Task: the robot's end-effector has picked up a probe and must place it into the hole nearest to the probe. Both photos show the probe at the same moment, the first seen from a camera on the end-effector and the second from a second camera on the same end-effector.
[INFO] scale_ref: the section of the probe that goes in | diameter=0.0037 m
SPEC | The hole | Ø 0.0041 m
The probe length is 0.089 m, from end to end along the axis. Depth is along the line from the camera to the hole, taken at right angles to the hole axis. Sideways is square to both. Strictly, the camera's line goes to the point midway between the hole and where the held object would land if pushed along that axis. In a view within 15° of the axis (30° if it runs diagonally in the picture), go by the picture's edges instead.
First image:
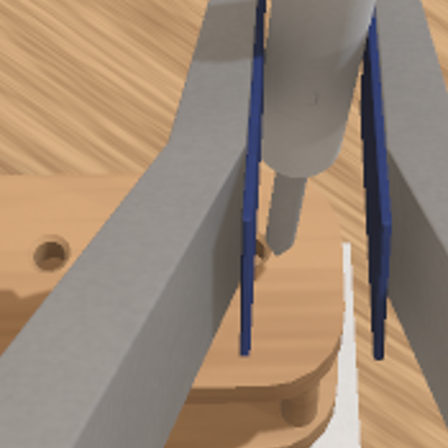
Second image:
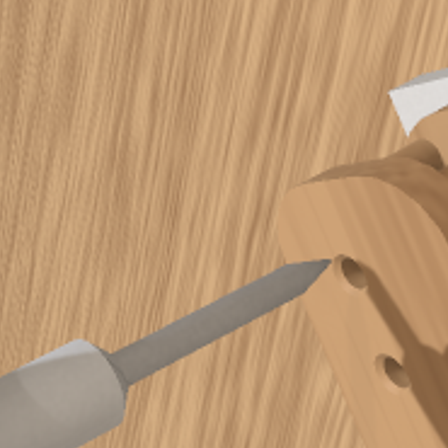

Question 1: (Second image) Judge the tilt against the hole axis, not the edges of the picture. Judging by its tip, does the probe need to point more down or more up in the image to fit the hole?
up
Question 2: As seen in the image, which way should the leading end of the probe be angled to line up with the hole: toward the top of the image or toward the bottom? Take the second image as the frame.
top
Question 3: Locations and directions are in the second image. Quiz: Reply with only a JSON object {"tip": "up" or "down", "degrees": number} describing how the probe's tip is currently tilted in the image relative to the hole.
{"tip": "down", "degrees": 2}
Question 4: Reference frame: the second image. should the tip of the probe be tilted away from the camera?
no
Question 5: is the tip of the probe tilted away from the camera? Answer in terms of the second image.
yes
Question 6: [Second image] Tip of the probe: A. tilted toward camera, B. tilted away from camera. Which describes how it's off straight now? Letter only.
B
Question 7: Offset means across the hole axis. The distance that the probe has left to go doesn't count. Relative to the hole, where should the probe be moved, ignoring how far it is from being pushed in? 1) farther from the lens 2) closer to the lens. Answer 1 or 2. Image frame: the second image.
1
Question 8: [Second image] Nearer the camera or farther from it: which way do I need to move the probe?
Farther from it.
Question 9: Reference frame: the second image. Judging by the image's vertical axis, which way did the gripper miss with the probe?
Up
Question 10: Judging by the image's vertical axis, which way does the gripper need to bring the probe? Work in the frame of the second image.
Down
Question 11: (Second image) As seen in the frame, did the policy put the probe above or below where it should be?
Above
